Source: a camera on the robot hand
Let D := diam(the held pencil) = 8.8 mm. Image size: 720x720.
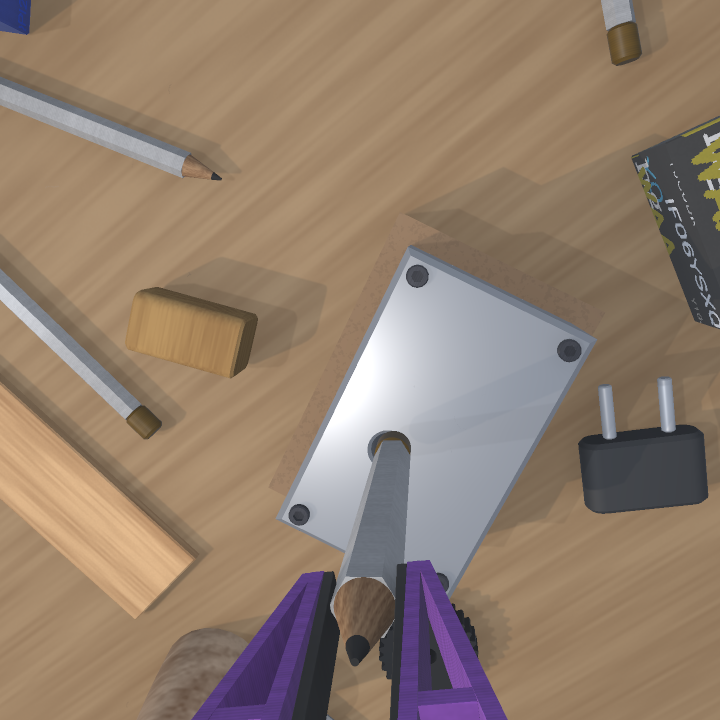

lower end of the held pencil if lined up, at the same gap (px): (387, 456)
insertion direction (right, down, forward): [0.10, -0.18, 0.98]
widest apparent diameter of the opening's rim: 35 px
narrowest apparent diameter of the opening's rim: 33 px
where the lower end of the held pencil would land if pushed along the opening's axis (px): (395, 440)
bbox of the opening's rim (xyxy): [370, 433, 405, 466]
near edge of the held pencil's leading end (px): (396, 434)
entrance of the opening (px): (388, 450)
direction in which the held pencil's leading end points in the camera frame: [0.09, -0.08, 0.99]
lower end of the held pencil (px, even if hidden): (394, 447)
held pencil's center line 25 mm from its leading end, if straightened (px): (388, 481)
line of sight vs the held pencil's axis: 12 degrees
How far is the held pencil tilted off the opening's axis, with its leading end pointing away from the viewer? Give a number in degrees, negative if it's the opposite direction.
6
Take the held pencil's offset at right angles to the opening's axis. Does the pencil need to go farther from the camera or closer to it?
Farther from the camera, by 2.9 mm.
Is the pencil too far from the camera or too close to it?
Too close to the camera, by 2.9 mm.
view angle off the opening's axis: 19 degrees
